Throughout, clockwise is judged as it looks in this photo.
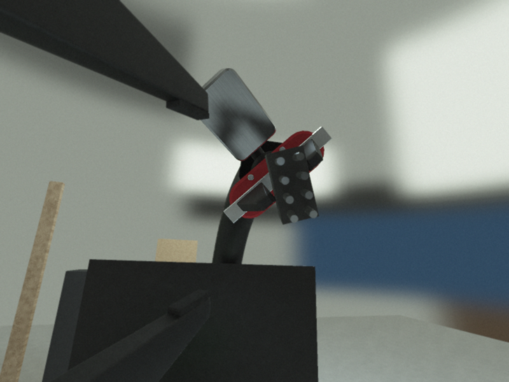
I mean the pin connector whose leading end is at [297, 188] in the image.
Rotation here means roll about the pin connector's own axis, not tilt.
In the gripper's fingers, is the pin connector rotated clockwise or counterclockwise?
Clockwise
